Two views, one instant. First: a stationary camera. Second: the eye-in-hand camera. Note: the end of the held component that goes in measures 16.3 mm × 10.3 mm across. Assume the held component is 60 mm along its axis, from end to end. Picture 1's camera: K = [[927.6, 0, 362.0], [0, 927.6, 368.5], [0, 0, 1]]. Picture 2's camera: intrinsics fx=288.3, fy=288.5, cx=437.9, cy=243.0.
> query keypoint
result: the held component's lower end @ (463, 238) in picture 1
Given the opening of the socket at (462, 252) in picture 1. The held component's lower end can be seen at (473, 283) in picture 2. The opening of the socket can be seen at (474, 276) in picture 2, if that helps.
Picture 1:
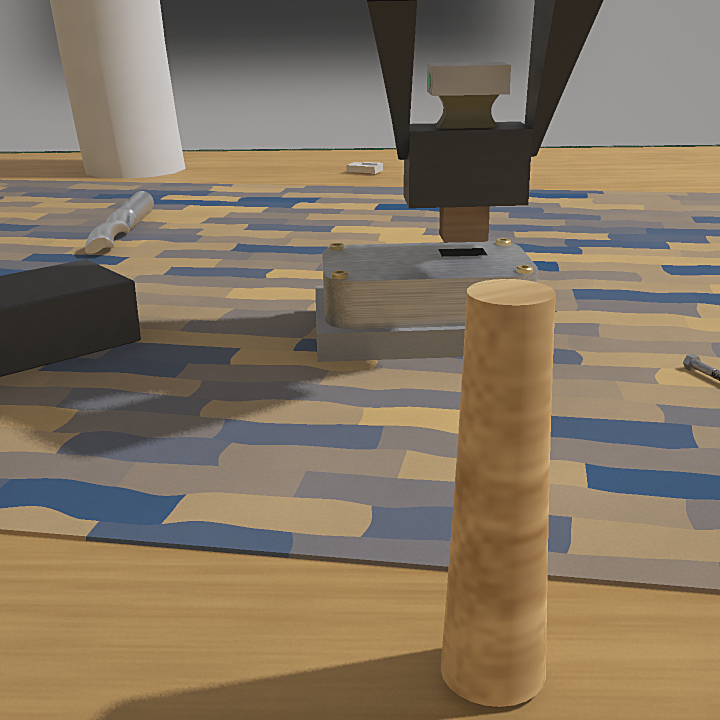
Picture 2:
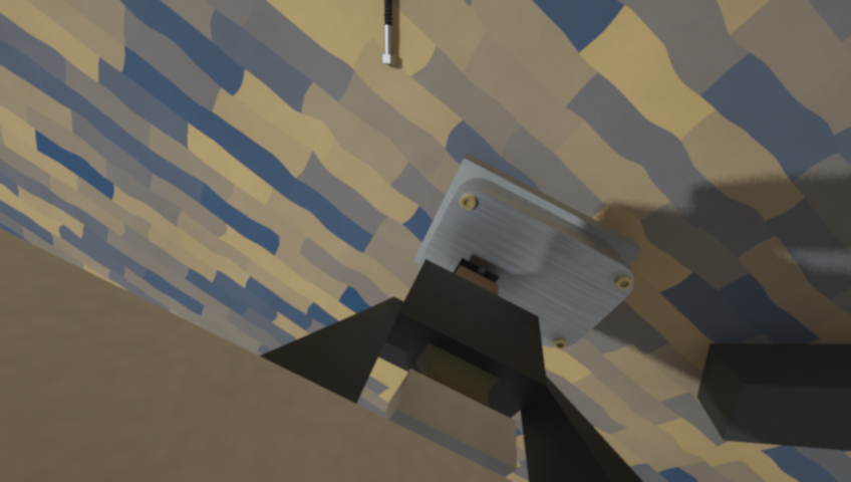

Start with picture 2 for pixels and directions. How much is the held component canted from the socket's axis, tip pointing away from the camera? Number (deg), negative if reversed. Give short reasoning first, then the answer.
If it were straight, the held component would be seen about 36° from end-on
It's seen about 36° from end-on
Its tail end leans 36 - 36 = 0°
=> 0
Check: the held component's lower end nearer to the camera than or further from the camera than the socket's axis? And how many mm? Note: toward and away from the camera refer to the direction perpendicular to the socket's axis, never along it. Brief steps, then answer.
Picture 2: tip at (473, 283), socket at (474, 276)
Picture 1: tip at (463, 238), socket at (462, 252)
Let g be the gap along the axis, d the offset away from picture 2's camera, and s the offset to the right in picture 2
s ≈ -0.1 mm
In picture 2 it looks 2.8 mm out along the axis: 0.57 g + 0.82 d = 2.8
In picture 1 it looks 4.8 mm out along the axis: 0.97 g + 0.23 d - 0.12 s = 4.8
Solving: g = 4.9 mm, d = 0.0 mm
=> 0.0 mm
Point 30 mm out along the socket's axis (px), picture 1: (464, 169)
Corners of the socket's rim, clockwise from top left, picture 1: (438, 249), (482, 247), (488, 255), (441, 256)
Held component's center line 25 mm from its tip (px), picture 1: (465, 169)
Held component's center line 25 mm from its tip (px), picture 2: (464, 330)
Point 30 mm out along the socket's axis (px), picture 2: (464, 331)
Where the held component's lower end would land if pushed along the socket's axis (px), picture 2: (474, 276)
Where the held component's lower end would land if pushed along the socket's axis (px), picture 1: (463, 252)
